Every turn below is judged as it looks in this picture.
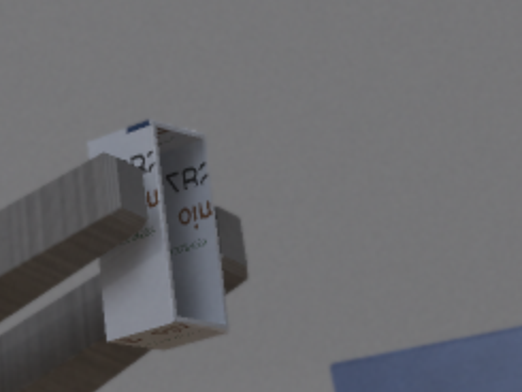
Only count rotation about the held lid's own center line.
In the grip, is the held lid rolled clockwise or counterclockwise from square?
Counterclockwise
